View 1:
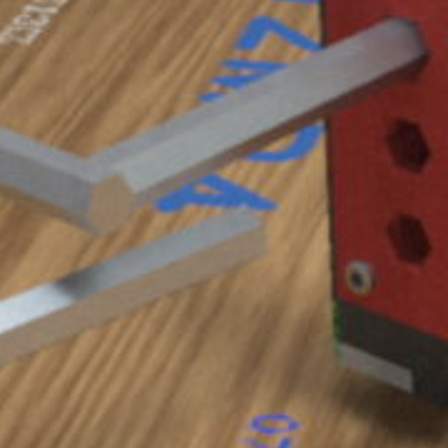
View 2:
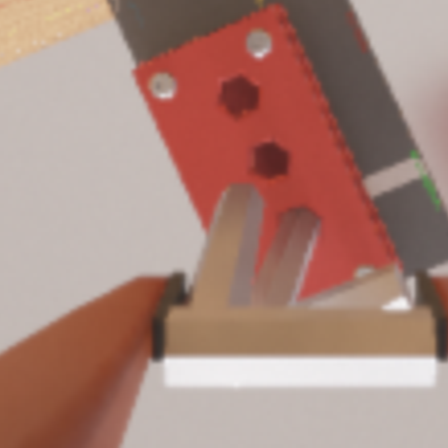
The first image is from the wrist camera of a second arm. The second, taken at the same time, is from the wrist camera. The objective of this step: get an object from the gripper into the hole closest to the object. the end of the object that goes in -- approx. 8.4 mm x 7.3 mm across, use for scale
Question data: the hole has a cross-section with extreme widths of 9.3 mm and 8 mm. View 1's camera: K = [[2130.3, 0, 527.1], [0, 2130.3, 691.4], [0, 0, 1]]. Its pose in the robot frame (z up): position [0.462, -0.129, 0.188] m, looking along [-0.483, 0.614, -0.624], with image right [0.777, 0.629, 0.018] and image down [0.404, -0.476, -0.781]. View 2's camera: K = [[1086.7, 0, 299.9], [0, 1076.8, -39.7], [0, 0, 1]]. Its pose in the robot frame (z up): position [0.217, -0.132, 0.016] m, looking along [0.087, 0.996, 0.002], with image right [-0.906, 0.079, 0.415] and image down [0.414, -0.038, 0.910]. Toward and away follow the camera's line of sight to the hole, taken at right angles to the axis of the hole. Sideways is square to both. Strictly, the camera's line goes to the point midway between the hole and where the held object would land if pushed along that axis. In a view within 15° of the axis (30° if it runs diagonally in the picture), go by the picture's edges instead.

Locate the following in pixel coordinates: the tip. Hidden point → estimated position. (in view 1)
(251, 231)
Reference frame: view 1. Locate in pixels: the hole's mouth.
(403, 147)
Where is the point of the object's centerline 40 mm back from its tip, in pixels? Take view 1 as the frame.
(13, 329)
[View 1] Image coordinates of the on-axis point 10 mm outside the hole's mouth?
(360, 169)
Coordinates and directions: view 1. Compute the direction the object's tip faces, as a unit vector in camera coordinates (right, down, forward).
[0.69, -0.44, 0.57]
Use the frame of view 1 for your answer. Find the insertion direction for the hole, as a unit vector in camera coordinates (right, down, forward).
[0.60, -0.49, 0.63]
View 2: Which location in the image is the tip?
(241, 202)
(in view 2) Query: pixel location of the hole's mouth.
(269, 162)
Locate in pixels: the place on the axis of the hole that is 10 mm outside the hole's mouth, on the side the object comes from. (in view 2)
(262, 174)
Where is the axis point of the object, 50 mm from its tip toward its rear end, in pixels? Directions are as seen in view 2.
(221, 285)
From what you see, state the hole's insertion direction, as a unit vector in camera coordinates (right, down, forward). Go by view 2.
[0.11, -0.05, 0.99]
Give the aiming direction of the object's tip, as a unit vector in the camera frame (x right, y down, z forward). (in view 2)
[0.00, 0.00, 1.00]
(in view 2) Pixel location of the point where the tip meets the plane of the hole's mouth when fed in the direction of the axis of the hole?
(268, 159)
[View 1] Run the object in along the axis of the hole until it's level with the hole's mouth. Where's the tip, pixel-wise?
(403, 151)
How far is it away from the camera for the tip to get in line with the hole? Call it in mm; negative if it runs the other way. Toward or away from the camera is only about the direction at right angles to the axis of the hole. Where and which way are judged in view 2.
0
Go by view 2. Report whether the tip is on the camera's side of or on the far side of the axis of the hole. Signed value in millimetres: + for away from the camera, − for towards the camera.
0
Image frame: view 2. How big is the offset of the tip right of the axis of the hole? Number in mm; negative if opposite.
-1
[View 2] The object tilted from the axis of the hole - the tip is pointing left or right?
Left
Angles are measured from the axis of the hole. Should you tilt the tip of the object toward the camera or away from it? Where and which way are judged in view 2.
toward
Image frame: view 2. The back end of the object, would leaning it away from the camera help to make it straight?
Yes
